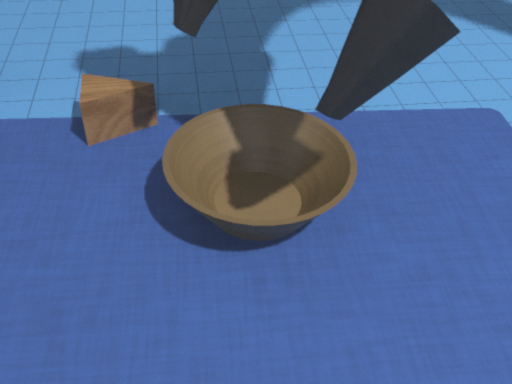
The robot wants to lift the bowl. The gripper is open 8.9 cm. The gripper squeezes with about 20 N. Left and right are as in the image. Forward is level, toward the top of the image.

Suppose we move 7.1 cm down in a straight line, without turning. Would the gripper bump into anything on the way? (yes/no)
yes
